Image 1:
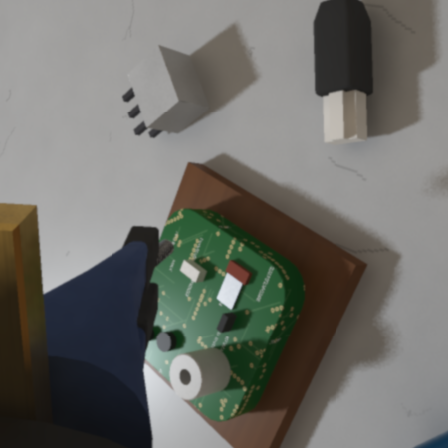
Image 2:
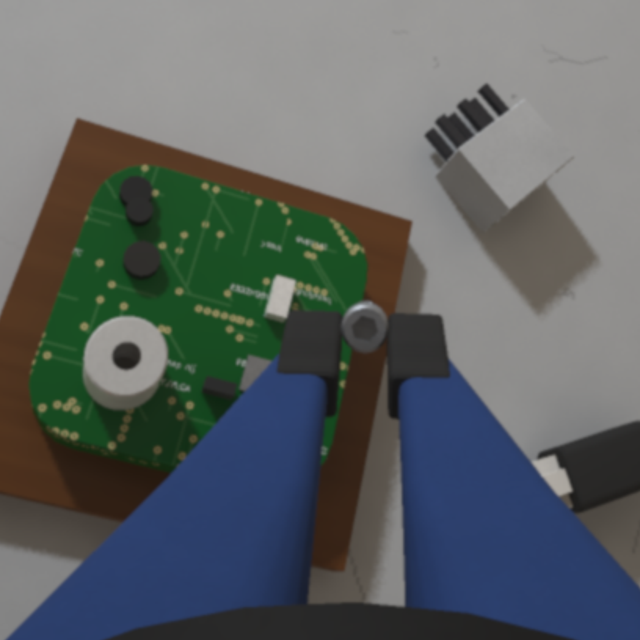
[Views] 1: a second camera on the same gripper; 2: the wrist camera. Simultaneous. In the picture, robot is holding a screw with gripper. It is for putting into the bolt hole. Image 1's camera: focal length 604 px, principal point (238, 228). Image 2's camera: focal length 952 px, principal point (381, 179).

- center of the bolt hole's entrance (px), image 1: (185, 377)
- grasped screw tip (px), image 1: (167, 246)
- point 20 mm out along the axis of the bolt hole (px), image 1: (138, 389)
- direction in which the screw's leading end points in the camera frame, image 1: [0.34, -0.34, 0.88]
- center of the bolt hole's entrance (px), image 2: (126, 355)
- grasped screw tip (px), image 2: (365, 313)
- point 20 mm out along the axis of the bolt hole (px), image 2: (133, 329)
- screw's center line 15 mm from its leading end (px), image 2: (365, 323)
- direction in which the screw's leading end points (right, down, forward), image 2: [-0.01, 0.03, 1.00]
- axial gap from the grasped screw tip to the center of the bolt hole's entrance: 12.0 mm
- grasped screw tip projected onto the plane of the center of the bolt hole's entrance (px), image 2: (348, 329)
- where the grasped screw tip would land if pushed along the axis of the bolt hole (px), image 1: (194, 246)

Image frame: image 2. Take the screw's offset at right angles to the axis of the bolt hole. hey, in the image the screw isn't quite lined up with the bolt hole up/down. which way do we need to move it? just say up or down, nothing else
down

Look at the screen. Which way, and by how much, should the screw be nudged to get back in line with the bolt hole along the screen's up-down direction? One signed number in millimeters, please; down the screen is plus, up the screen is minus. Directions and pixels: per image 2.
+8.0 mm

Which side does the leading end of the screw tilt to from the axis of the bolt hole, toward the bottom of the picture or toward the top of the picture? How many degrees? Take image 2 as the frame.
21 deg up

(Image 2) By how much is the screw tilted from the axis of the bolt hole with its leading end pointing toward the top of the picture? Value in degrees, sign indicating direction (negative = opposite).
21

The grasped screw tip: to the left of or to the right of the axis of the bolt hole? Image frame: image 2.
right

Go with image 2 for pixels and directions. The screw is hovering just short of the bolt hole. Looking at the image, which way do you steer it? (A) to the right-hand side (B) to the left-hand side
B

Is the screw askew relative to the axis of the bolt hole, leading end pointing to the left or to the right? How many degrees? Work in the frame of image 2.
15 deg right
